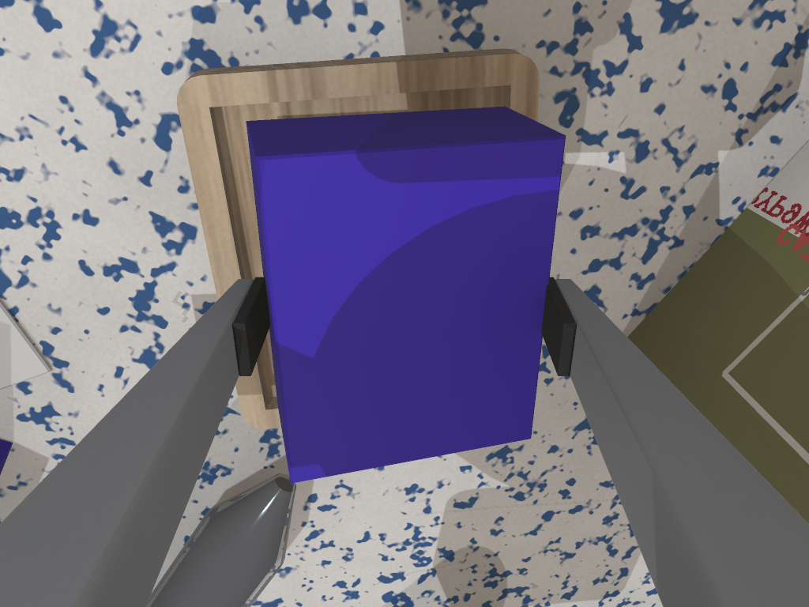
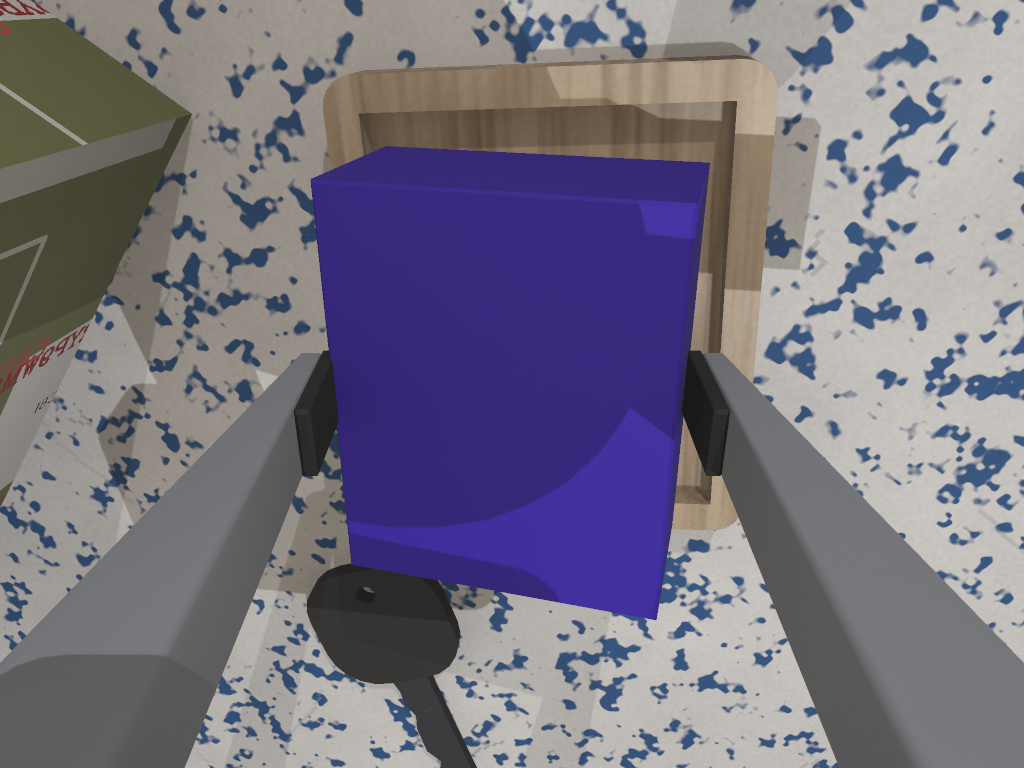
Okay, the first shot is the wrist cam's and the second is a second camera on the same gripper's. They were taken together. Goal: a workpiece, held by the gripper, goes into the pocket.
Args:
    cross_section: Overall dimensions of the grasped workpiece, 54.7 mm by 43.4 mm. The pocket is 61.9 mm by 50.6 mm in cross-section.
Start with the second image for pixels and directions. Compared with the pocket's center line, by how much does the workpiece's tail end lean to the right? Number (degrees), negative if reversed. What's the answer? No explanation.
-8
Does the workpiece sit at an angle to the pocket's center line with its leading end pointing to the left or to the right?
Right
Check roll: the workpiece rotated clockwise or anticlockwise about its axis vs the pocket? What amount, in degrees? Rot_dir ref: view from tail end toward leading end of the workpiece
Clockwise, 3 degrees
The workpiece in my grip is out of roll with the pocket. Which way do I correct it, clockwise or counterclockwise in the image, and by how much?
Counterclockwise, by 3°.
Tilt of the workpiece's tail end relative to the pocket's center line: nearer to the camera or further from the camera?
Further
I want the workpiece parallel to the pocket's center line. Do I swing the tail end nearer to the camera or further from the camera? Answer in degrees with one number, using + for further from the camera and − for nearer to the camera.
-2
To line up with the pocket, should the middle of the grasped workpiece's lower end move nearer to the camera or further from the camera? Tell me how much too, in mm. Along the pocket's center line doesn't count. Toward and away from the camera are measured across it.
Nearer, 1.8 mm
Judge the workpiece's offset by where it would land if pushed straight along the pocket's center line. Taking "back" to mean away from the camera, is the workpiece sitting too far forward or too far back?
too far back
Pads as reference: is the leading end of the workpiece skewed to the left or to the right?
Right
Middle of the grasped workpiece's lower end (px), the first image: (383, 265)
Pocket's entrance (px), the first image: (375, 263)
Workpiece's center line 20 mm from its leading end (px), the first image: (414, 316)
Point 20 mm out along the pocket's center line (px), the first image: (386, 314)
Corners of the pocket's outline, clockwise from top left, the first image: (209, 107), (510, 85), (502, 382), (265, 410)
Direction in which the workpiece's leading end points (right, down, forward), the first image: [-0.26, -0.45, 0.85]
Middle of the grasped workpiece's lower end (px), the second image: (538, 345)
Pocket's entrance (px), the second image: (548, 324)
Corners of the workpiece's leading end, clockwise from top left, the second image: (387, 145), (710, 162), (672, 523), (408, 483)
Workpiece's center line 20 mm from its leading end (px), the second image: (499, 407)
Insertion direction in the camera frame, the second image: [0.13, -0.43, 0.89]
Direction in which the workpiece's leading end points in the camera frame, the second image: [0.26, -0.42, 0.87]
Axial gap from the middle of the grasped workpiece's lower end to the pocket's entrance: 4.4 mm
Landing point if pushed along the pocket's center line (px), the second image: (540, 334)
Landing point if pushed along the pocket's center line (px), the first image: (381, 255)
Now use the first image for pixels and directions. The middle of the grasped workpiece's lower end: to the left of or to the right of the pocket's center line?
Right
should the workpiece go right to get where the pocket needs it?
no
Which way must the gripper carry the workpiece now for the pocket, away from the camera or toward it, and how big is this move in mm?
Away from the camera, 1.4 mm.
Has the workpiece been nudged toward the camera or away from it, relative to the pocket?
Toward it
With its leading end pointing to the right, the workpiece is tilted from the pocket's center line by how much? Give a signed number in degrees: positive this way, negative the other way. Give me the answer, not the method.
-8
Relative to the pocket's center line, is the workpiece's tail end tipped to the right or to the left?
Right
